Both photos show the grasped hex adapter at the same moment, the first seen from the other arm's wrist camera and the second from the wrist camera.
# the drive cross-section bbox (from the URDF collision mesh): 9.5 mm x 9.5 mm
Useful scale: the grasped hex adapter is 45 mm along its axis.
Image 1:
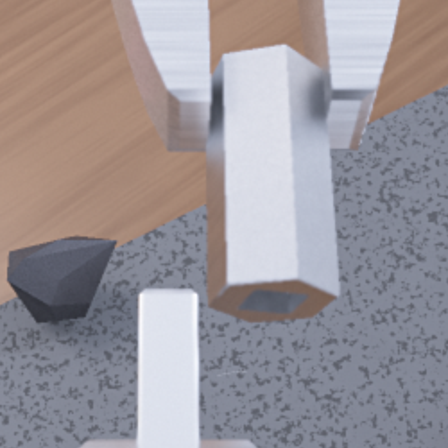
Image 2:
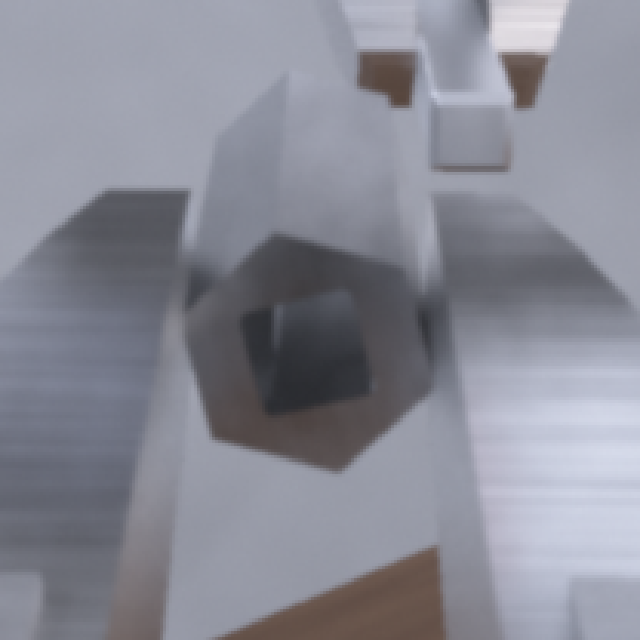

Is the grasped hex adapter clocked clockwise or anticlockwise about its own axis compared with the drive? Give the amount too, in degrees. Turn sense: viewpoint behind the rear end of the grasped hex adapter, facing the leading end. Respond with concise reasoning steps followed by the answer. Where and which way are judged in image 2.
Across its leading end, its midline runs from (230, 182) to (399, 142)
Matched to the drive, that would run from (227, 161) to (401, 163)
So it's rolled about 15° anticlockwise
Final answer: Anticlockwise, 15°
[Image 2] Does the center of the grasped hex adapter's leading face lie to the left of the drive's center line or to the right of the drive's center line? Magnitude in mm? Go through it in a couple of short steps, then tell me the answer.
Leading end at (314, 162), drive at (471, 135)
Gap along the axis ≈ 0.4 mm
Pushed straight on, it lands at (314, 161)
Its miss has a component of 159.4 px to the left
Scale that way ≈ 8.8 px/mm
Offset = 159.4 / 8.8 = 18.1 mm
Final answer: Left, 18.1 mm
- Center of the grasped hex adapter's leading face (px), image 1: (272, 302)
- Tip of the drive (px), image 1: (168, 297)
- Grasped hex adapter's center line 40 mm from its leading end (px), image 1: (264, 103)
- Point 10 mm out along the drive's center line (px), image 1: (168, 243)
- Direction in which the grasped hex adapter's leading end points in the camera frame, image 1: [-0.01, 0.92, -0.40]
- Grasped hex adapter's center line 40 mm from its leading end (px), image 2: (308, 325)
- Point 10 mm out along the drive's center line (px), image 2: (480, 167)
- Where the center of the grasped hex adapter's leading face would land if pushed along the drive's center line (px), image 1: (272, 304)
